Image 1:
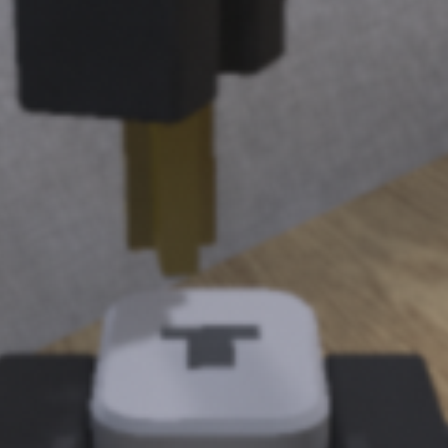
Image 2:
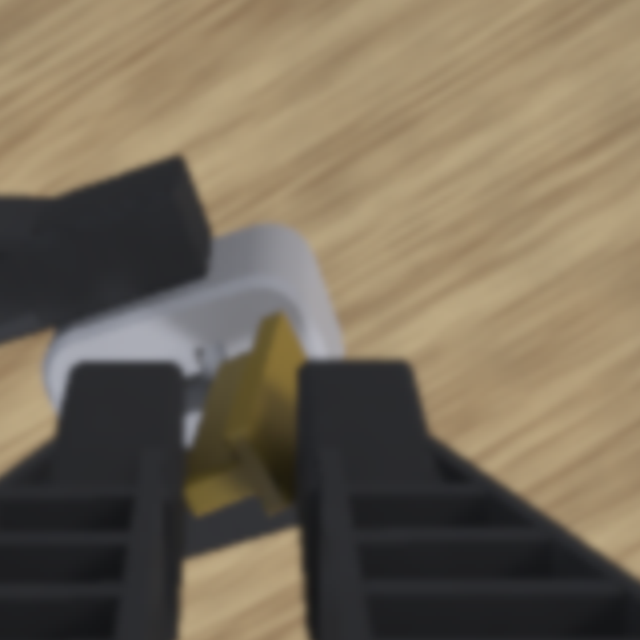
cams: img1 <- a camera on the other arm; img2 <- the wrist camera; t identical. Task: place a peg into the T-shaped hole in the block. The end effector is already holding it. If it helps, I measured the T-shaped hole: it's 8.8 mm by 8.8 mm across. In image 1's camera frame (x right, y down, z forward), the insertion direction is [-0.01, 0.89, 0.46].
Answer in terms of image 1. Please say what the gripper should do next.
Tilt the peg's tail end 5° away from the camera, pivoting on its leading end. Twist it 9° clockwise, as seen from its tail end. Shift the peg 3.1 mm right and 8.7 mm toward the camera. Then guide it straight in.
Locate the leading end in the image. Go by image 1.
[174, 259]
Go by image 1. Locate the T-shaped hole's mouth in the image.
[210, 346]
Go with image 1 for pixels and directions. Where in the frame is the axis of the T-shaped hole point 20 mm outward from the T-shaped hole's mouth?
[209, 120]
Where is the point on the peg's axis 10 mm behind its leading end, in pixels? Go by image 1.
[172, 155]
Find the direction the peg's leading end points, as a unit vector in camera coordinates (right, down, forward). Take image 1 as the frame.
[-0.01, 0.84, 0.54]
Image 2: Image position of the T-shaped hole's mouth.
[194, 393]
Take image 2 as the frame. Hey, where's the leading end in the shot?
[265, 359]
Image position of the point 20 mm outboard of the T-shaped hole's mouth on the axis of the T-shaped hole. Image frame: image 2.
[176, 488]
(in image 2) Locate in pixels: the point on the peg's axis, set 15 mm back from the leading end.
[243, 432]
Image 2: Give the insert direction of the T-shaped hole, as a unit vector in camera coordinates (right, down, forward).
[0.07, -0.45, 0.89]
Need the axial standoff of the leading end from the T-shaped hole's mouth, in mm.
4.6
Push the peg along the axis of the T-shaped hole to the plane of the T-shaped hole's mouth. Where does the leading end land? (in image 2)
[267, 339]
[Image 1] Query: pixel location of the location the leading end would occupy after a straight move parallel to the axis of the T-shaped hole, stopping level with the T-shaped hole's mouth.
[175, 306]
